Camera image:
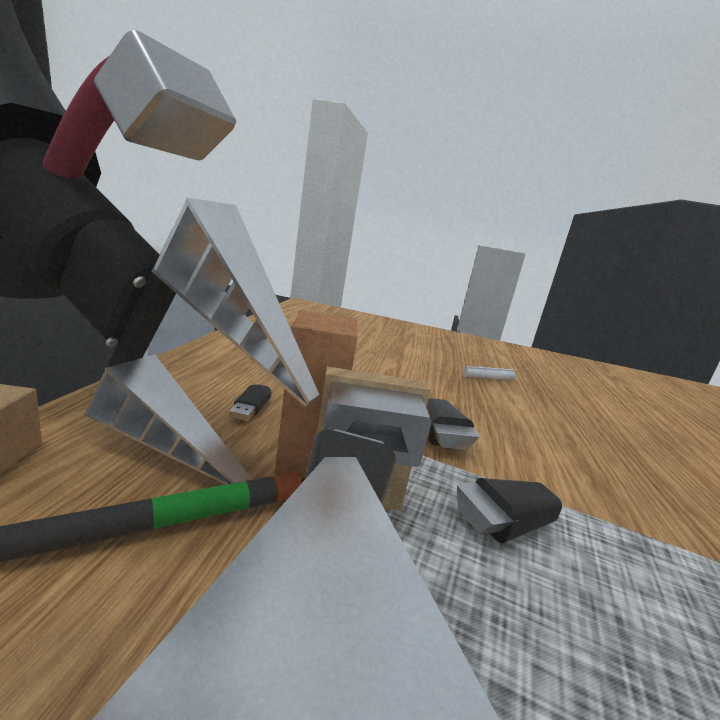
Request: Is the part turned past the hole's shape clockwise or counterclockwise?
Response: clockwise
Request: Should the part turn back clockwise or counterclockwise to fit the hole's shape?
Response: counterclockwise
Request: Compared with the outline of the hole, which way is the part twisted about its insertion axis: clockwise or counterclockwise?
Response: It's twisted clockwise.
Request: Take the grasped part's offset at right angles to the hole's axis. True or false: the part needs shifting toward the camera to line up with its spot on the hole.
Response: False
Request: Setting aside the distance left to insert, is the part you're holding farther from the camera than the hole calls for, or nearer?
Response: Nearer
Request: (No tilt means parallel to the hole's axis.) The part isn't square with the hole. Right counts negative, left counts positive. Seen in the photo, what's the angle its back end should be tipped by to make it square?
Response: -8°
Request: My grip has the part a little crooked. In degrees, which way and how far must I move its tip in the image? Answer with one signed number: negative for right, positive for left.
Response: 8°
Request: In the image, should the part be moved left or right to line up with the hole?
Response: Right
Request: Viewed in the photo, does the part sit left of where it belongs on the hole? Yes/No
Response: Yes
